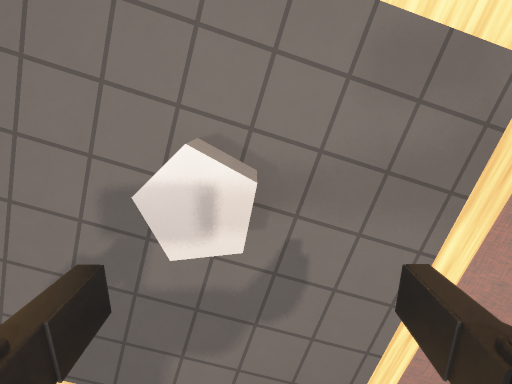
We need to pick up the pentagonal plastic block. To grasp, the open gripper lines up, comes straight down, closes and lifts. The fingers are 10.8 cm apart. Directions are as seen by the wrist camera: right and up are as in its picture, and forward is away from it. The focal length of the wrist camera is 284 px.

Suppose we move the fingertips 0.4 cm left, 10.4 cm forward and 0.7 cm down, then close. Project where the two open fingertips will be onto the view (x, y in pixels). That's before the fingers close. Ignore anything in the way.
(175, 249) and (321, 249)

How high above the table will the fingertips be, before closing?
1.1 cm

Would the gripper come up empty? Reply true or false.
true
